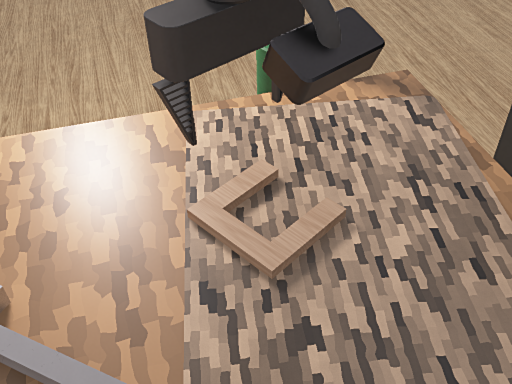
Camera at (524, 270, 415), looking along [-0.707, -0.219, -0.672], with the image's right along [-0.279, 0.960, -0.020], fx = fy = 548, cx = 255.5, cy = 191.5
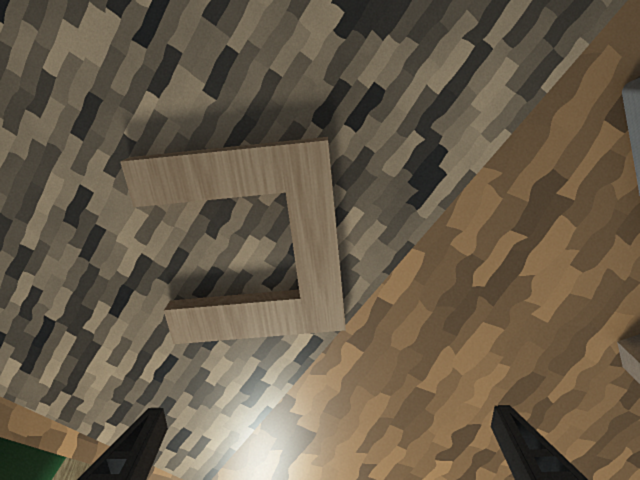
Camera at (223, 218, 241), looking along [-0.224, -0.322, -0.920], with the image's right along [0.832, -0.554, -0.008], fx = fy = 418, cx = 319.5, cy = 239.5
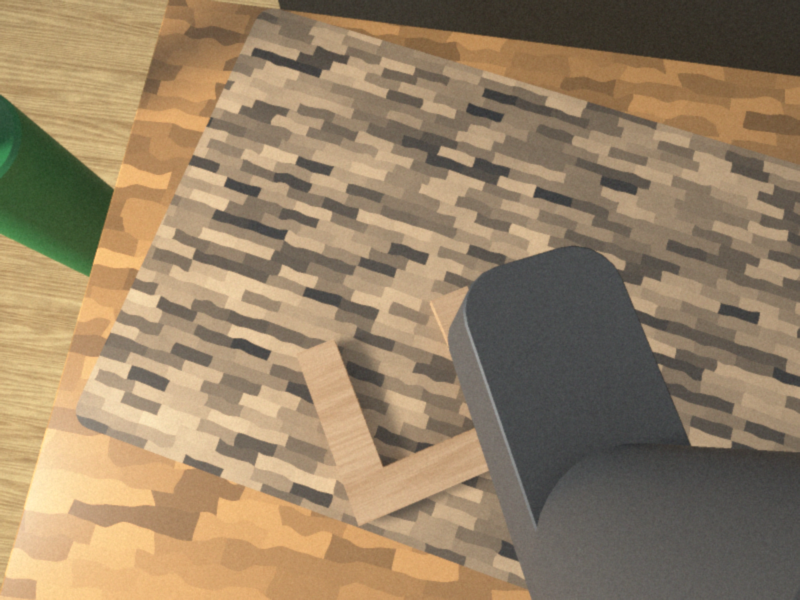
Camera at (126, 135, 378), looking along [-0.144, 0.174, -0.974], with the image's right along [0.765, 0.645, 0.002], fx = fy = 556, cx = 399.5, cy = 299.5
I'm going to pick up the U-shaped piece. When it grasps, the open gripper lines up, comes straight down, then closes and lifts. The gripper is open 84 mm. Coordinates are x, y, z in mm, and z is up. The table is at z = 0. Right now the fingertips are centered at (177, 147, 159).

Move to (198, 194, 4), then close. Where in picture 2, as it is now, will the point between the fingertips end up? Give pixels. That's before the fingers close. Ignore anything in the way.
(310, 127)

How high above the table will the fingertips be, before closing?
4 mm

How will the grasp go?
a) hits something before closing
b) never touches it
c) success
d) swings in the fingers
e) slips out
b
